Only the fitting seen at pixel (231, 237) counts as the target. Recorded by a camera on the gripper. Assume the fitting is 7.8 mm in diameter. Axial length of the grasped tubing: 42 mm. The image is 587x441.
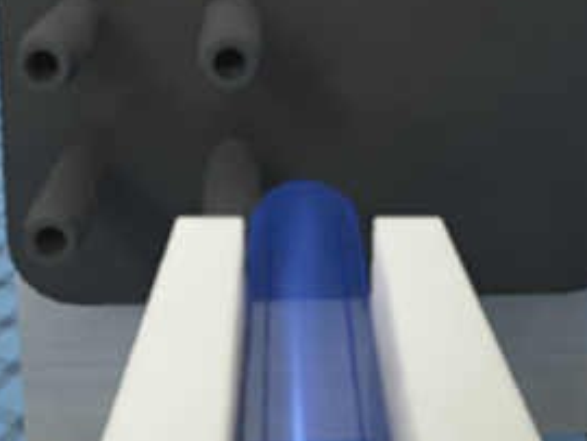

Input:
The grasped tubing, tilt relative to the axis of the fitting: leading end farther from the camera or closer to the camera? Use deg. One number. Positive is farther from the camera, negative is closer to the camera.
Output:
-7.0
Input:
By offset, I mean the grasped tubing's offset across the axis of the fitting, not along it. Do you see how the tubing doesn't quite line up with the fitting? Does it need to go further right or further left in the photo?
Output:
It needs to go further left.
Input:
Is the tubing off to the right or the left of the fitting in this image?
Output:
The right
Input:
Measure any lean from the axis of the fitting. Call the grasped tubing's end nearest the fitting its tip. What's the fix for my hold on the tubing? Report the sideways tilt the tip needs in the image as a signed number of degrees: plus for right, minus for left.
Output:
-2.7°
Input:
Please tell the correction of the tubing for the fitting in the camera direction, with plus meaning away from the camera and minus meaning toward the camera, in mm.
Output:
+2 mm
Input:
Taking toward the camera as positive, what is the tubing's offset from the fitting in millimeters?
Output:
2 mm
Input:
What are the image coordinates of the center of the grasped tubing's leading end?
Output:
[303, 226]
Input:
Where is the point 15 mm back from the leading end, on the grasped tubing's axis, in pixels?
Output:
[307, 316]
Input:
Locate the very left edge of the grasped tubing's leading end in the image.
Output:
[250, 228]
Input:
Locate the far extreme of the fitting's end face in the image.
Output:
[233, 261]
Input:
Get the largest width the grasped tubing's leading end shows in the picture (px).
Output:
107
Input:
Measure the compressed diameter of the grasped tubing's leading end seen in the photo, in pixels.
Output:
93
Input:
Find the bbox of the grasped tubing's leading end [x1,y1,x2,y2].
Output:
[250, 179, 357, 272]
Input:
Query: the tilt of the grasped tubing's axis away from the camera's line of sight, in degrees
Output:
33.6
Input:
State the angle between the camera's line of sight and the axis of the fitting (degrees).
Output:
27.1
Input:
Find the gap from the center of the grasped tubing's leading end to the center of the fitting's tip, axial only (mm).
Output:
3
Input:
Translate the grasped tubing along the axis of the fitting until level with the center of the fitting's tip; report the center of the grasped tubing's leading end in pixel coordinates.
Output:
[301, 213]
